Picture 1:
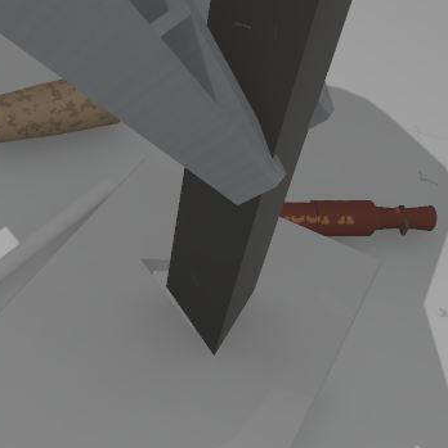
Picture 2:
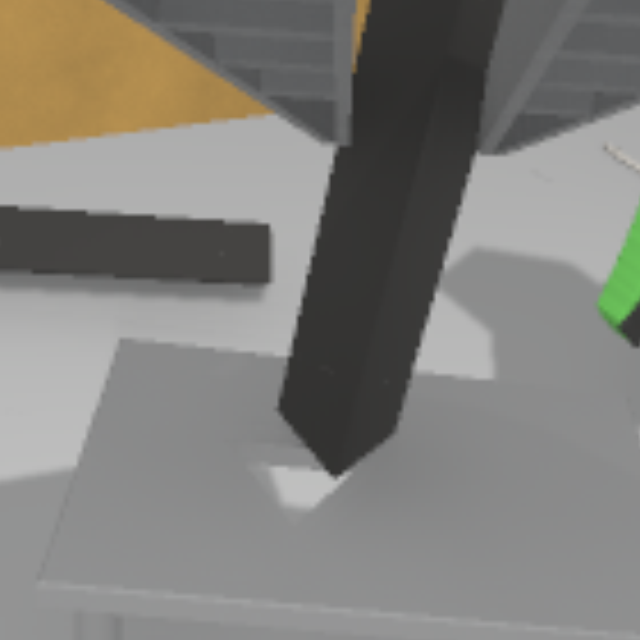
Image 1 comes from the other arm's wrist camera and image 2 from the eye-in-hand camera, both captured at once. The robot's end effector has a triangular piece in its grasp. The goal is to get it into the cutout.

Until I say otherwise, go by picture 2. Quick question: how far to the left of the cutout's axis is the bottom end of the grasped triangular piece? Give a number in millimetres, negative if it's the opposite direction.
-4.2
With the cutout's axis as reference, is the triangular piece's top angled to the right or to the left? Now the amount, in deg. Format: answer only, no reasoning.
Right, 6°
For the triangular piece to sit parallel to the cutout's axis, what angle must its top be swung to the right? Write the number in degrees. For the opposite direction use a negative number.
-6
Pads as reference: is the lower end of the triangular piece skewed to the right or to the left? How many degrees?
Left, 10°
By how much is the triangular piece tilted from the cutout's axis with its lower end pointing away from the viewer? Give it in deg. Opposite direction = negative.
-2
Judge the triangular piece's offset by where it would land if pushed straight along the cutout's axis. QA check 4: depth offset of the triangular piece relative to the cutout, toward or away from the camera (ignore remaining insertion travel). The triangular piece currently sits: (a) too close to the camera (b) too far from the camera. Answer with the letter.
b
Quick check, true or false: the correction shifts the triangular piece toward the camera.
True
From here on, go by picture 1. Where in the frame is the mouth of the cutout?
[191, 283]
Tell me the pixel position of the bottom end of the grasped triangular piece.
[211, 309]
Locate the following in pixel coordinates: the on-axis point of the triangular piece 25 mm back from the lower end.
[235, 218]
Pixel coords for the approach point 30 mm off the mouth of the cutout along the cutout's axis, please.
[218, 153]
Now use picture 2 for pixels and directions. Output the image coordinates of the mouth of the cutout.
[297, 471]
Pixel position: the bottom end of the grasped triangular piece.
[335, 440]
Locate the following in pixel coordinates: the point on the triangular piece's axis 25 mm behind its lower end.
[381, 264]
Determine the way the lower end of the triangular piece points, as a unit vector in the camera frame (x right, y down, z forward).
[-0.26, 0.82, 0.52]
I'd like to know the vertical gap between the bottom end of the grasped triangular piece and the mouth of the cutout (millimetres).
1.1 mm
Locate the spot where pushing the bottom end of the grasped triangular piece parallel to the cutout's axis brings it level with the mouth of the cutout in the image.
[334, 447]
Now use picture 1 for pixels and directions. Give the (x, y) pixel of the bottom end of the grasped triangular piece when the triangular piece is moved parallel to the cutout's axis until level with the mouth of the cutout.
[210, 313]
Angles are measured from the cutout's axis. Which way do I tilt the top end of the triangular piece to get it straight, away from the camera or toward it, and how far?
Away from the camera, 6 degrees
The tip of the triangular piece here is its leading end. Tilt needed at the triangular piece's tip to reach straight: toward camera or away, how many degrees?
Toward, 6°
